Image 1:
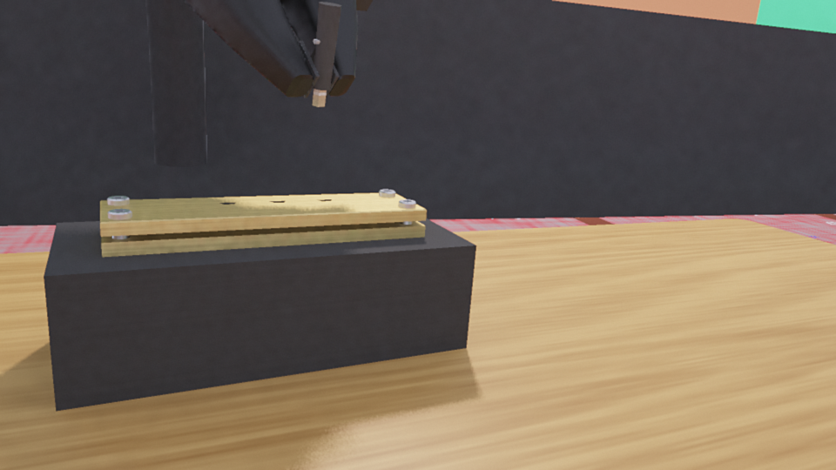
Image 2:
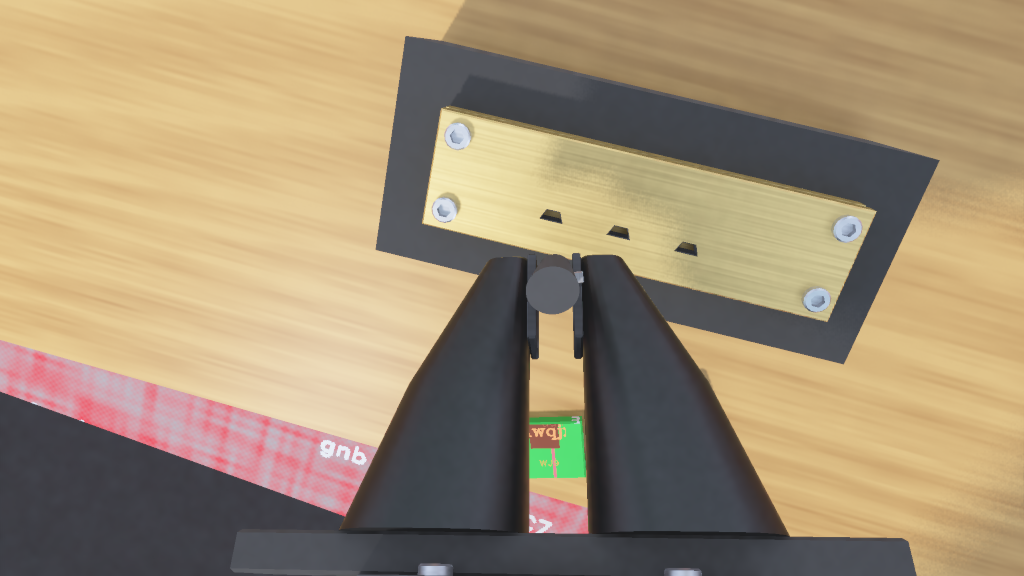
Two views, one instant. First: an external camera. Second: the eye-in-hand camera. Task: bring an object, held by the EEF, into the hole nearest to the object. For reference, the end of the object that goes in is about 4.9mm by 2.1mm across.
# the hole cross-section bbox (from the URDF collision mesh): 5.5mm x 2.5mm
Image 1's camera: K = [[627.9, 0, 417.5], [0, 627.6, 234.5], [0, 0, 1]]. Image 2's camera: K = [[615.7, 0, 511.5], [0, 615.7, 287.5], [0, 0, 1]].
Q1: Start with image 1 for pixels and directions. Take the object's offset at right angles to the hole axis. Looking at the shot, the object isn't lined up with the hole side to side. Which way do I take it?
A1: Right
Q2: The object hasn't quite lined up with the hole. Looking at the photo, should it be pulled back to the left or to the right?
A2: It should be pulled back to the right.
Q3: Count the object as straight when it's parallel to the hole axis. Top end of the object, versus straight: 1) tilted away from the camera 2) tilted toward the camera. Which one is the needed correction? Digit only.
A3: 1
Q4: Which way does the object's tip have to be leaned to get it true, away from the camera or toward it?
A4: Toward
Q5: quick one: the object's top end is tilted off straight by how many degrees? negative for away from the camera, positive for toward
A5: +11°
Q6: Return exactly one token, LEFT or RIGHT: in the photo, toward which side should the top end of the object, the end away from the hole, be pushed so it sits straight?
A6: LEFT
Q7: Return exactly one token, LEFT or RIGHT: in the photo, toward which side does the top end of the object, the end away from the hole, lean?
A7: RIGHT
